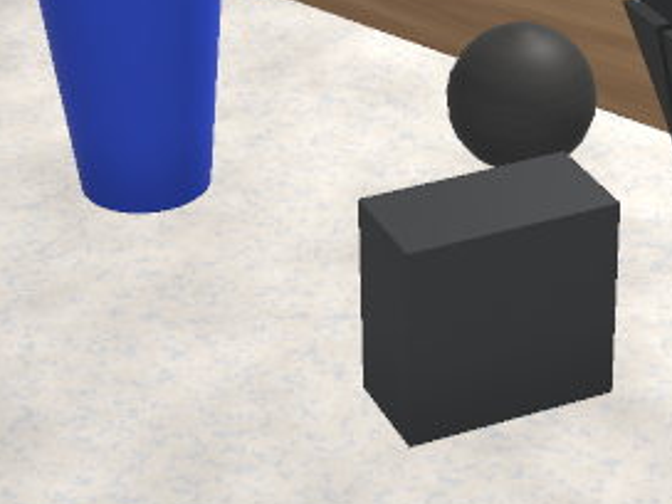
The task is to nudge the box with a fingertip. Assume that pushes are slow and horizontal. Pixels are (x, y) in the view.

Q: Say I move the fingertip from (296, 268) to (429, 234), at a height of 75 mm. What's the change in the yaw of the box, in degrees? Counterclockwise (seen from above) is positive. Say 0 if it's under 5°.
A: 0
